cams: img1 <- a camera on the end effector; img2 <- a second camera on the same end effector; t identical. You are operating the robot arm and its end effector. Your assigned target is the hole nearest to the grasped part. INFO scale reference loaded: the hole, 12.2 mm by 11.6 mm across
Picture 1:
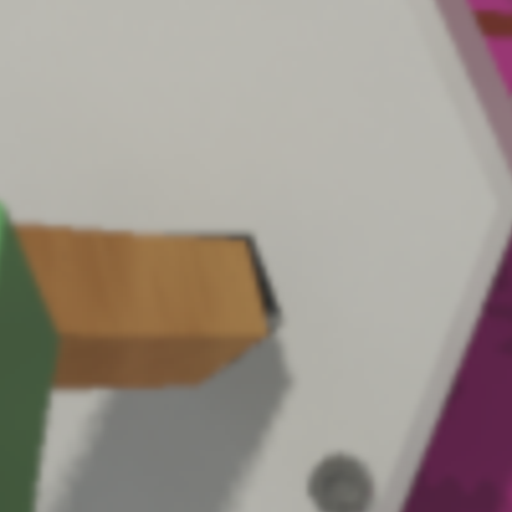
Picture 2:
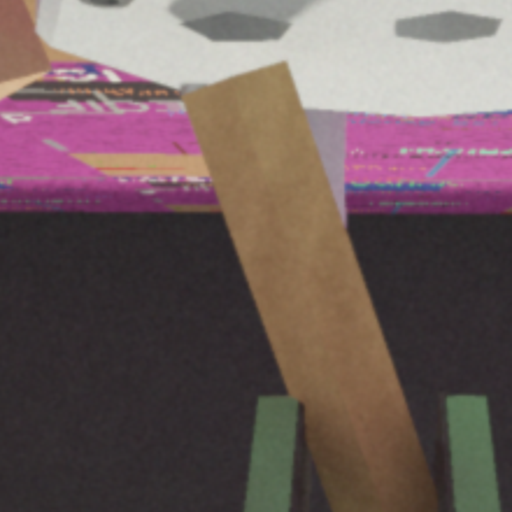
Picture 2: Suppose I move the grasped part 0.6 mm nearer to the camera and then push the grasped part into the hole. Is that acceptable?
Not yet. Tilt the grasped part's tail end 20 degrees to the left and 9 degrees nearer to the camera, pivoting on its tip. Then make that move, and guide it straight in.
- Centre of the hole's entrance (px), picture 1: (208, 298)
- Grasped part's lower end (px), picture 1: (200, 304)
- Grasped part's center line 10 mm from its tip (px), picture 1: (132, 303)
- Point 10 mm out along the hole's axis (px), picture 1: (184, 325)
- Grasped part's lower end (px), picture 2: (235, 78)
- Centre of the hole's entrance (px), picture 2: (238, 28)
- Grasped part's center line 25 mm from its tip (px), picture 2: (311, 292)
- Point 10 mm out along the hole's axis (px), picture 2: (237, 120)
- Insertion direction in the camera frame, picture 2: [0.00, -1.00, 0.06]
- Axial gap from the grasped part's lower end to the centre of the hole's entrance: 5.3 mm
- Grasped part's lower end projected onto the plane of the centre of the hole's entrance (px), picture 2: (236, 30)
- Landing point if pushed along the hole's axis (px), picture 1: (212, 291)

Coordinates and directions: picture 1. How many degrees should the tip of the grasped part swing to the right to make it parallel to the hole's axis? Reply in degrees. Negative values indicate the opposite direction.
-19

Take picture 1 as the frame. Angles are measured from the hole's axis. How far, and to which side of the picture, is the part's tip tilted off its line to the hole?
19° to the right
